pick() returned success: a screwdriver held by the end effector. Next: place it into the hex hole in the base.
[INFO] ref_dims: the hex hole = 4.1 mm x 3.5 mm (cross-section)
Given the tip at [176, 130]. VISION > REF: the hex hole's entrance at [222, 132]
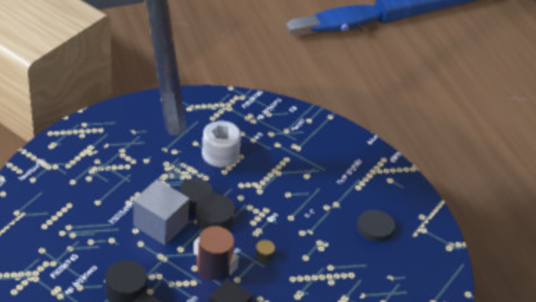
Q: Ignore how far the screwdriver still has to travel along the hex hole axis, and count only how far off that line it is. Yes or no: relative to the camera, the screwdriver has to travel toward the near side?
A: No
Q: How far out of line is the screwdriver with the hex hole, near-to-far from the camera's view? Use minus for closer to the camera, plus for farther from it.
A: -3.8 mm
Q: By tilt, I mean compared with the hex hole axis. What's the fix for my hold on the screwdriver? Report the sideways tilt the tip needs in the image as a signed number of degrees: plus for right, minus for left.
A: -8.4°
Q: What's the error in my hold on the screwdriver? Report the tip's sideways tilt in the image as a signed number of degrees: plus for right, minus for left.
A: 8.4°
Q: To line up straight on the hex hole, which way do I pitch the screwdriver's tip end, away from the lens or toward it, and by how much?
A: Away from the lens, 3.1°
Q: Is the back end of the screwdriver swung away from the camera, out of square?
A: Yes
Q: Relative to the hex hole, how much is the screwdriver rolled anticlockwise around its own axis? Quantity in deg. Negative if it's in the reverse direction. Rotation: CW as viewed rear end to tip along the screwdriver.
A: +0.4
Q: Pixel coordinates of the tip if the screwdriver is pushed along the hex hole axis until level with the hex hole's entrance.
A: [175, 143]
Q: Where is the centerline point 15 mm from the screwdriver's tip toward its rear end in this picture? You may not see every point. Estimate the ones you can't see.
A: [166, 63]
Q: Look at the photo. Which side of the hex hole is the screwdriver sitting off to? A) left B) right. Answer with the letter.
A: A
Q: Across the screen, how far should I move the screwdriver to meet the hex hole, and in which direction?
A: 8.4 mm to the right
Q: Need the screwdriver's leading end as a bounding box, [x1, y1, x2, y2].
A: [166, 124, 186, 136]
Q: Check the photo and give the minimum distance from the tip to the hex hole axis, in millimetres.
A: 9.2 mm
